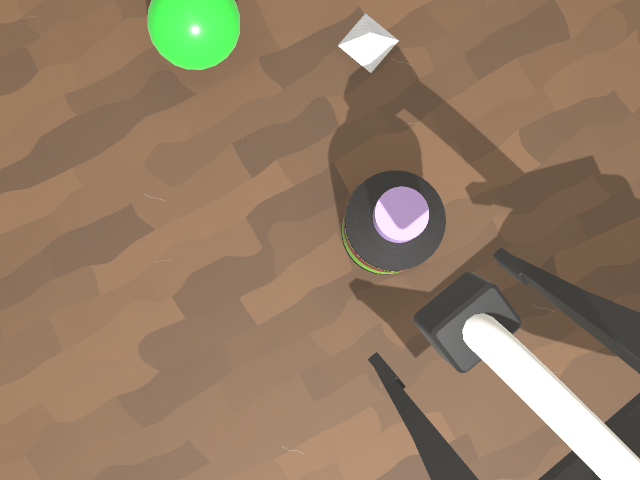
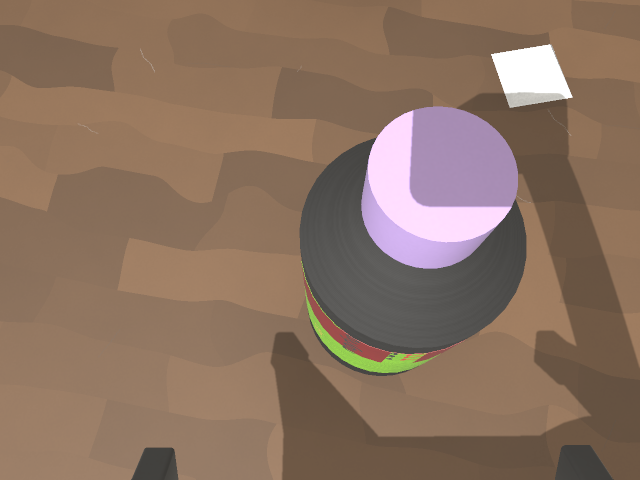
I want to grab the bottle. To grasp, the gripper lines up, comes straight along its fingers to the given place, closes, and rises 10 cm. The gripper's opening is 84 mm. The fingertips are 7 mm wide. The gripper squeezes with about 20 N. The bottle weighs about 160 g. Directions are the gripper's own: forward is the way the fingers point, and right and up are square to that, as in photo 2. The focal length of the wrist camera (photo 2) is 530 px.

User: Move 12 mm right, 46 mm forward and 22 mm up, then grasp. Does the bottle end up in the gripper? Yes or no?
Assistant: Yes

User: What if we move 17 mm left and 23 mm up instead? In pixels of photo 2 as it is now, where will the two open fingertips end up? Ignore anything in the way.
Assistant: [84, 378] and [493, 375]
